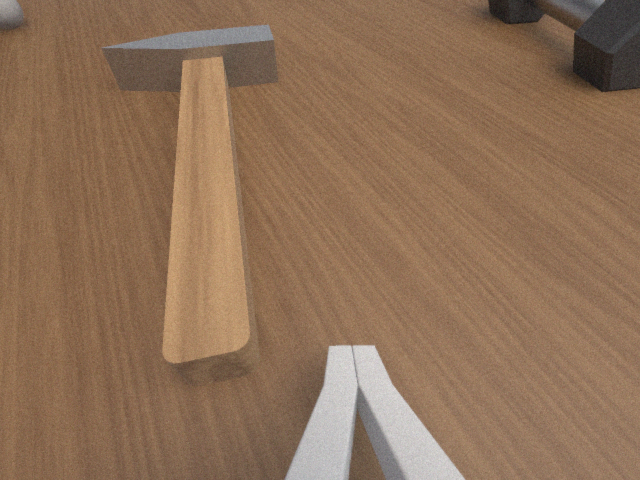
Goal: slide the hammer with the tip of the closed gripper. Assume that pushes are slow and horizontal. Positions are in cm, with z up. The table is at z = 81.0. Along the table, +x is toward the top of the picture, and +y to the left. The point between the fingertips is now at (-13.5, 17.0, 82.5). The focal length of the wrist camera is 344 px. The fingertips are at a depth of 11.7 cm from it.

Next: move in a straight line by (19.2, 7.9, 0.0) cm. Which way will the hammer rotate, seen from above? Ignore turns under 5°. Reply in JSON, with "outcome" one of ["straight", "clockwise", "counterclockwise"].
{"outcome": "clockwise"}

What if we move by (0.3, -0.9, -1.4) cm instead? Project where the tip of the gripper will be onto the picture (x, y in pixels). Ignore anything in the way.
(373, 362)

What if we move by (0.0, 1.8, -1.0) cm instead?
(298, 368)

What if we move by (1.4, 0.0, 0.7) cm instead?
(350, 310)

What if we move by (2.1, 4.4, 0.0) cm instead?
(231, 302)
